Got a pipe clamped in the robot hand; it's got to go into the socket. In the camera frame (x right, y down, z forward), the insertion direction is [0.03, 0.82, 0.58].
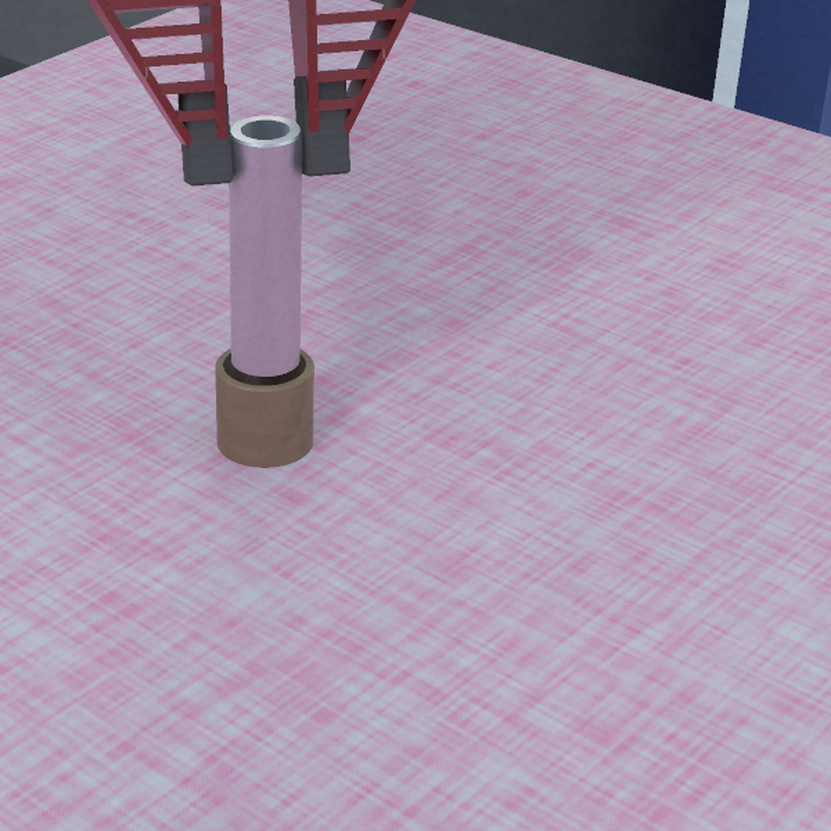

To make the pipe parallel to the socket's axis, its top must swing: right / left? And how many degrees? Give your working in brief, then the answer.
Tip at [265, 358]
30 mm back along its center line: [265, 219]
If it were straight, that would be at [264, 219]
The difference has a component of 0.6 px right
At about 5.37 px/mm, that's 0.6 / 5.37 = 0.1 mm
Its top leans asin(0.1 / 30) = 0° that way
Answer: 0°
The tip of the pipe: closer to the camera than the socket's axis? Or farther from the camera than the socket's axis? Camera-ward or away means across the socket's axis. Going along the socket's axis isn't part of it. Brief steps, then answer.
Tip at [265, 358], socket at [264, 364]
Gap along the axis ≈ 1.9 mm
Pushed straight in, it lands at [265, 367]
Its miss has a component of 3.0 px closer to the camera
Scale that way ≈ 2.59 px/mm
Offset = 3.0 / 2.59 = 1.2 mm
Answer: Closer
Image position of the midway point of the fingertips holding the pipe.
[266, 177]
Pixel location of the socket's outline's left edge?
[223, 364]
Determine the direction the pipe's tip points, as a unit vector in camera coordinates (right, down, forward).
[0.03, 0.82, 0.58]
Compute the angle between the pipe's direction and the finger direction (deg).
22°
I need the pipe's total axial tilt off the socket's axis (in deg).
0°
